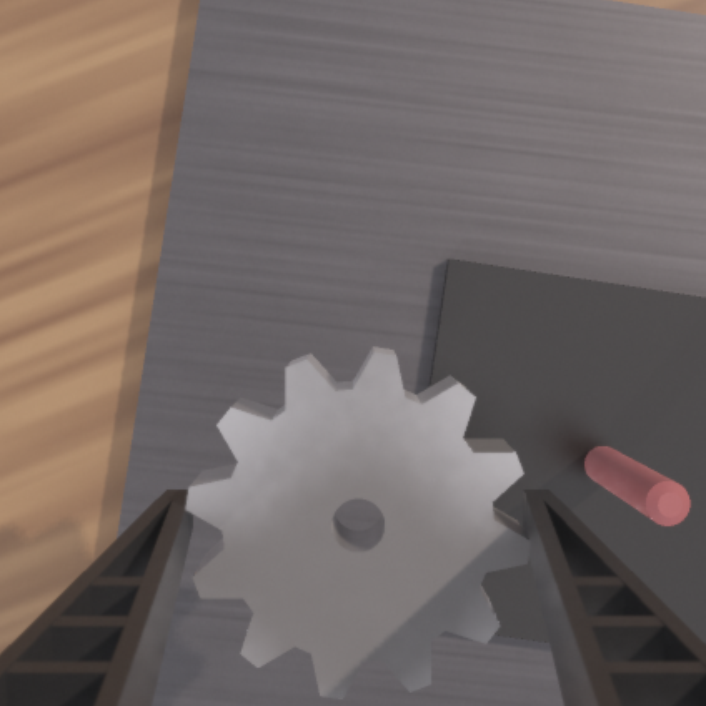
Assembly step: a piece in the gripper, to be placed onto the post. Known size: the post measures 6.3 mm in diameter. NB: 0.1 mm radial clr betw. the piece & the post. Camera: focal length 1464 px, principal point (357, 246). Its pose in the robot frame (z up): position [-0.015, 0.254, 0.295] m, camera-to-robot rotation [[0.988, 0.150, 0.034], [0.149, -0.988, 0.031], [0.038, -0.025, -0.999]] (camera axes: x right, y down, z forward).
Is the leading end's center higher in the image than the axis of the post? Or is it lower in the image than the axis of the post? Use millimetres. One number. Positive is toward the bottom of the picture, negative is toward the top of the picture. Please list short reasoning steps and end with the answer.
Leading end at (358, 505), post at (670, 505)
Gap along the axis ≈ 8.4 mm
Pushed straight on, it lands at (355, 496)
Its miss has a component of 10.1 px toward the top of the picture
Scale that way ≈ 7.23 px/mm
Offset = 10.1 / 7.23 = 1.4 mm
Final answer: -1.4
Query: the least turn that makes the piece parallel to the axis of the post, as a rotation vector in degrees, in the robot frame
[0, 2, 0]
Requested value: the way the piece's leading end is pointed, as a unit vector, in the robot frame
[0.04, 0.01, -1.00]
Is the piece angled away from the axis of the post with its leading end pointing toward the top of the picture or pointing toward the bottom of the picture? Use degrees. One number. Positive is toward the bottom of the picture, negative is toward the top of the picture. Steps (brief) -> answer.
Leading end at (358, 505)
10 mm back along its center line: (358, 518)
If it were straight, that would be at (361, 518)
The difference has a component of 0.1 px toward the bottom of the picture
At about 7.99 px/mm, that's 0.1 / 7.99 = 0.0 mm
Its back end leans asin(0.0 / 10) = 0° that way
Final answer: 0
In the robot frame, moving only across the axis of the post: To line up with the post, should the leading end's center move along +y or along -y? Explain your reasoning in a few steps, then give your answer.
Move right ≈ 43.9 mm, along [0.99, 0.15, 0.00]
Move toward the bottom of the picture ≈ 1.4 mm, along [0.15, -0.99, 0.00]
y: 43.9 × 0.15 + 1.4 × -0.99 = 5.2 mm
Final answer: +y
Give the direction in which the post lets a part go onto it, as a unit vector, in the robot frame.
[0.00, 0.00, -1.00]
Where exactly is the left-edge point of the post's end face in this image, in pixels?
(658, 505)
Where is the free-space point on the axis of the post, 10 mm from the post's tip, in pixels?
(689, 516)
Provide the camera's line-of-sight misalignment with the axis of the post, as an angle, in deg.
16°
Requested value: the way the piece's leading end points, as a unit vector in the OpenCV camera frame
[0.00, 0.02, 1.00]
